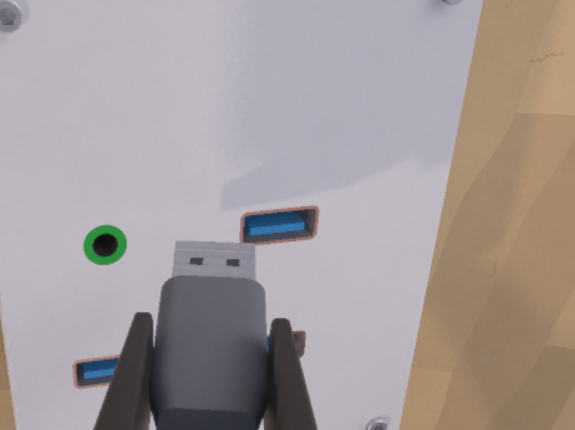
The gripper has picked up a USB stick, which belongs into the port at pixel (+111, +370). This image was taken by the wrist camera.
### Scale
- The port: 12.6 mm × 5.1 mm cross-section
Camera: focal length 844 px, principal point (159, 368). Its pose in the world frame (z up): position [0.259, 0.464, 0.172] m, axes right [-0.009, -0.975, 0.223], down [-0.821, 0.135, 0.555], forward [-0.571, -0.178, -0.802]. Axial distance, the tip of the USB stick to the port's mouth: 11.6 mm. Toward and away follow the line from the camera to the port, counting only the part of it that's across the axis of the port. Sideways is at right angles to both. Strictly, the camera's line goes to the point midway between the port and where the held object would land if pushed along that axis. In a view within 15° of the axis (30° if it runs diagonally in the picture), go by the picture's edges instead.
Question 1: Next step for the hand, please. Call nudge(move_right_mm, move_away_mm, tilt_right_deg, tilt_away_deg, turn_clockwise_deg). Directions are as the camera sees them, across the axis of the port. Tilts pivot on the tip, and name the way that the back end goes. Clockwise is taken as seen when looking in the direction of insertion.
nudge(-23.3, 20.5, 18, 0, 0)
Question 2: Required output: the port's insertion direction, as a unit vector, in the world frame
[0.00, 0.00, -1.00]
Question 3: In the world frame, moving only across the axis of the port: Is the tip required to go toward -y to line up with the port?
No
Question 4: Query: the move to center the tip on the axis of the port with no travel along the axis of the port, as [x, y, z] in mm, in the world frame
[-27.1, 15.0, 0.0]
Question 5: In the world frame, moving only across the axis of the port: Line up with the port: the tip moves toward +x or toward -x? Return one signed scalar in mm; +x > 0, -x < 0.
-27.1
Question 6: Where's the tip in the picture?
(215, 253)
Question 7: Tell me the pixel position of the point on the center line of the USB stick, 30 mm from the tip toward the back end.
(208, 384)
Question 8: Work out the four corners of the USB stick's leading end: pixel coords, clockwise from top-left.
(175, 239), (255, 242), (253, 267), (175, 264)
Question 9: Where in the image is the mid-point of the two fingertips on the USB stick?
(209, 356)
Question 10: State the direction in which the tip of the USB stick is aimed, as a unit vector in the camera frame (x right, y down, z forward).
[0.08, -0.65, 0.76]
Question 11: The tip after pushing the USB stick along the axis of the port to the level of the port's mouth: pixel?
(195, 221)
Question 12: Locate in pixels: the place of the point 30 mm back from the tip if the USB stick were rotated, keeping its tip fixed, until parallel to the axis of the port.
(282, 361)
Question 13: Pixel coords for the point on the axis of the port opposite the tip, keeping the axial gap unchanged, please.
(123, 409)
